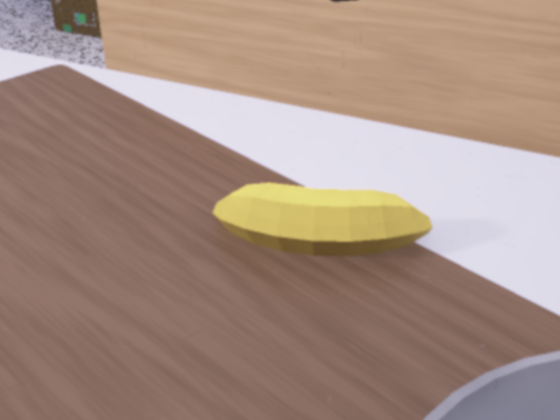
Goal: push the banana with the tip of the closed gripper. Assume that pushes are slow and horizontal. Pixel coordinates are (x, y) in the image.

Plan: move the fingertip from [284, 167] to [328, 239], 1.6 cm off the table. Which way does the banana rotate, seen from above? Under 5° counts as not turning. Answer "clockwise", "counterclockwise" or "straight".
counterclockwise
